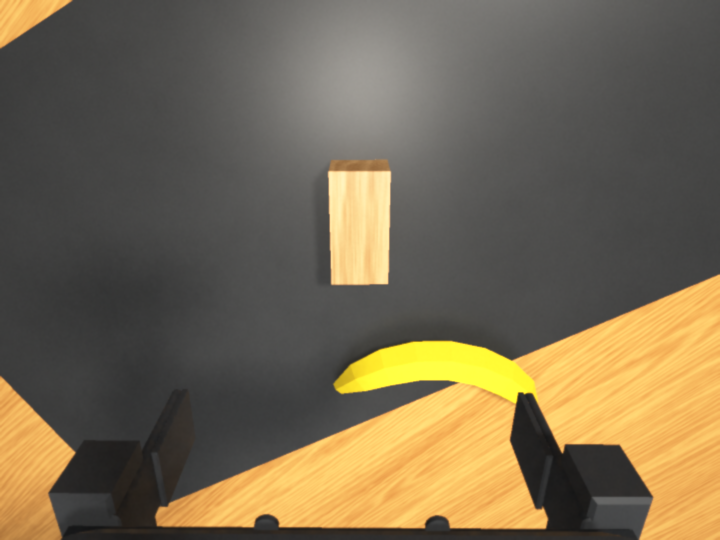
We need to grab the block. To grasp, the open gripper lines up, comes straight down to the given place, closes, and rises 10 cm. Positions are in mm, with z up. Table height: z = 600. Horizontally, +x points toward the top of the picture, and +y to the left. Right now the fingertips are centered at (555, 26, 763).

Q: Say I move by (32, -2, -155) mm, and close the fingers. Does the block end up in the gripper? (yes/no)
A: yes

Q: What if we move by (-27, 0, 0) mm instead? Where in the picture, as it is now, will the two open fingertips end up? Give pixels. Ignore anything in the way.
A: (203, 481) and (502, 483)

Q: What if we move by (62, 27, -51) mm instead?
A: (131, 166) and (413, 170)
